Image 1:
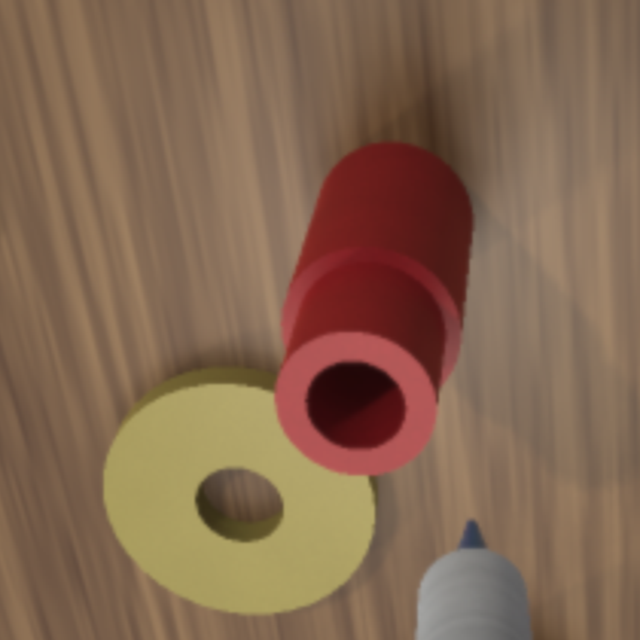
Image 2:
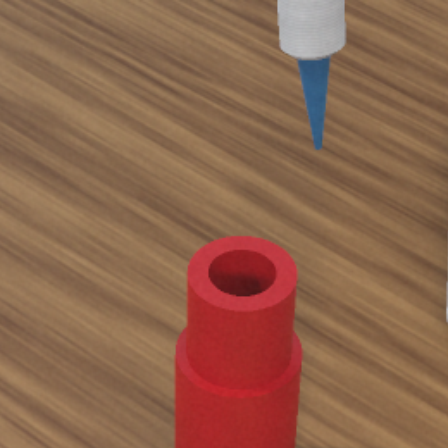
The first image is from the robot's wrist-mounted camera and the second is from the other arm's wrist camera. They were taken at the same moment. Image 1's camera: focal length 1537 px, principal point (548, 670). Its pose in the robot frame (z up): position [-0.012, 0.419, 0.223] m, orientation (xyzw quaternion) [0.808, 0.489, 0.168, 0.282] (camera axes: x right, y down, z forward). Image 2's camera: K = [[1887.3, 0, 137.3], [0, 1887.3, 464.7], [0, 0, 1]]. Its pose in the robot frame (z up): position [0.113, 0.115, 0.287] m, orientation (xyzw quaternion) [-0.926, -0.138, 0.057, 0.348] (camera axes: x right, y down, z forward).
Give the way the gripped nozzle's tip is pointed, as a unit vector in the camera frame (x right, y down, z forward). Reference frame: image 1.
[-0.05, -0.46, 0.89]

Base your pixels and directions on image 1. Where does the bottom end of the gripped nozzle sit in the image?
(471, 523)

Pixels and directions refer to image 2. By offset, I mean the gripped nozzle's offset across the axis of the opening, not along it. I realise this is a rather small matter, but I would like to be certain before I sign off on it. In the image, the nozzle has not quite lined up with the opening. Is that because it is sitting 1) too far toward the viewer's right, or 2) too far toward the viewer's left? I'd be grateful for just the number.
1

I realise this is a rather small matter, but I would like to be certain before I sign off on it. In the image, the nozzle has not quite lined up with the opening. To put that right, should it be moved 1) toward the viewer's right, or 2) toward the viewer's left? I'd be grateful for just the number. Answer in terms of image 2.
2

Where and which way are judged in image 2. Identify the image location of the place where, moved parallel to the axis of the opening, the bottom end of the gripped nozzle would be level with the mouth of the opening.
(310, 240)

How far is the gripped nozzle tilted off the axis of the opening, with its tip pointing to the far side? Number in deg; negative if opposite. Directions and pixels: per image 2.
-9

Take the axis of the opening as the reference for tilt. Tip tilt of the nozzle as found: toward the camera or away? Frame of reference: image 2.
As found, the tip is tilted 9° toward the camera.

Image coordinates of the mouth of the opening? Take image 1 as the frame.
(355, 406)

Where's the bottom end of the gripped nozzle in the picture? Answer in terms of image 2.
(318, 147)

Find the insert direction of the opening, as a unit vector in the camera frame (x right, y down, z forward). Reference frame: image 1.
[0.00, -0.62, 0.78]

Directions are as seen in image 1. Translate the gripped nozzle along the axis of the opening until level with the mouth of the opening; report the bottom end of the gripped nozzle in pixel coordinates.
(479, 429)

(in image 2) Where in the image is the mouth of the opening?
(242, 272)

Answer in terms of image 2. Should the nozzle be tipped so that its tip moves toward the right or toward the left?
Its tip should move toward the left.

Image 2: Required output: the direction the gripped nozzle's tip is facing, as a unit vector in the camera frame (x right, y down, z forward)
[0.11, 0.78, 0.62]

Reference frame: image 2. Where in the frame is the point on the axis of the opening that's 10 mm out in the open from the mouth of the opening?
(244, 230)

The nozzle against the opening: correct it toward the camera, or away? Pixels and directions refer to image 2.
toward the camera

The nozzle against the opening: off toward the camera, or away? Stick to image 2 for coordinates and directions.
away

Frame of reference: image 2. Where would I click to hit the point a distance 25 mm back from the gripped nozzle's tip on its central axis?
(311, 13)

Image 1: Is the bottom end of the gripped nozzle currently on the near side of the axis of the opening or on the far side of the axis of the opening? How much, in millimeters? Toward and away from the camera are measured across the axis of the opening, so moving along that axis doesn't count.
0 mm
